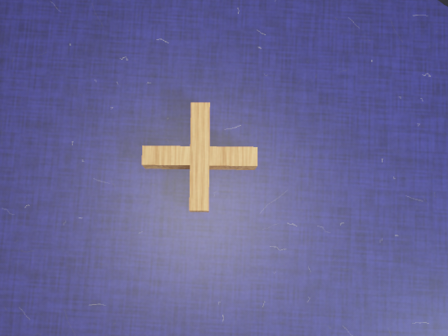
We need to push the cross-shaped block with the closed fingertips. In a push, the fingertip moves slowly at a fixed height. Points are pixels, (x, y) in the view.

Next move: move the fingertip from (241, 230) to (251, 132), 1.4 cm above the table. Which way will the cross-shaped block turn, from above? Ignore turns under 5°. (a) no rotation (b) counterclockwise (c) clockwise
b
